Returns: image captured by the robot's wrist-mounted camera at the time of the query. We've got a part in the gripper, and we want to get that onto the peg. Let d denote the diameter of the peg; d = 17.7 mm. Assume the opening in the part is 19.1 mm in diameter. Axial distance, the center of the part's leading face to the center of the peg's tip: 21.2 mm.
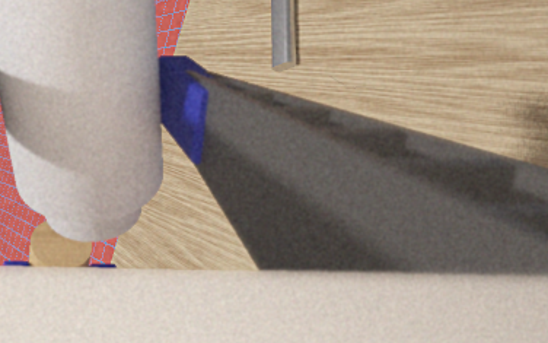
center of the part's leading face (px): (92, 207)
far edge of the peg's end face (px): (65, 219)
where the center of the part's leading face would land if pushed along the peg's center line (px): (84, 258)
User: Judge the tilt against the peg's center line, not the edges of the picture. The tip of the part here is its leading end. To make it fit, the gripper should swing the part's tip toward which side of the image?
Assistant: Left
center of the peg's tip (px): (61, 243)
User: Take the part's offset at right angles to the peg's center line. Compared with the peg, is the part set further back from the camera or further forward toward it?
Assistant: Further forward
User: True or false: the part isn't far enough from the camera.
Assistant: True
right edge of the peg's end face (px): (91, 248)
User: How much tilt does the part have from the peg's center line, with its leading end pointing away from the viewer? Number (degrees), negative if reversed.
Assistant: -6
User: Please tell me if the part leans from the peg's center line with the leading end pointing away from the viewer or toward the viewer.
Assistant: toward
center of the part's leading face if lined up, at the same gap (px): (67, 192)
